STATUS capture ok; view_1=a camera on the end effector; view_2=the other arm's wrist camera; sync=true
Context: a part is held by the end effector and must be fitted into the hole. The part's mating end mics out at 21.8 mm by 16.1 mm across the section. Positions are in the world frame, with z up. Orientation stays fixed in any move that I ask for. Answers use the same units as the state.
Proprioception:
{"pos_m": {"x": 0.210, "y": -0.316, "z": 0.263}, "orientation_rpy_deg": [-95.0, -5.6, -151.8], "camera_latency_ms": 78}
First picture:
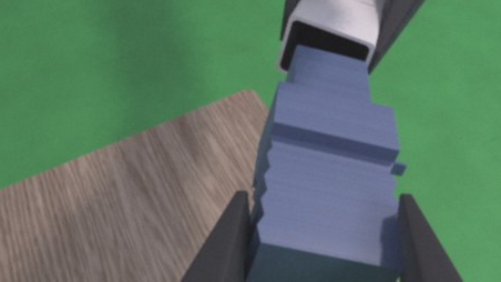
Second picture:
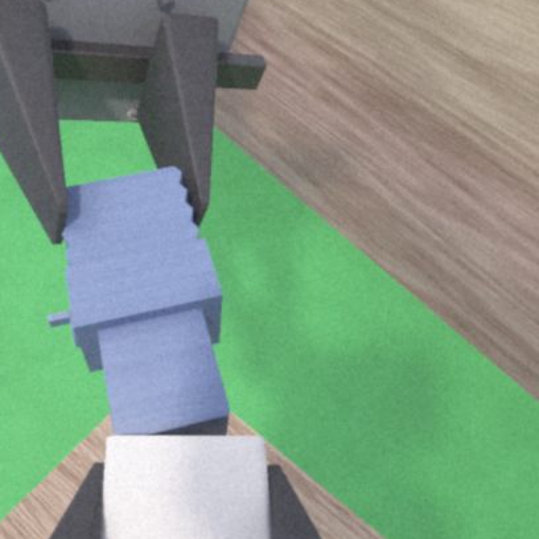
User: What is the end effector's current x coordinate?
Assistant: 0.210 m
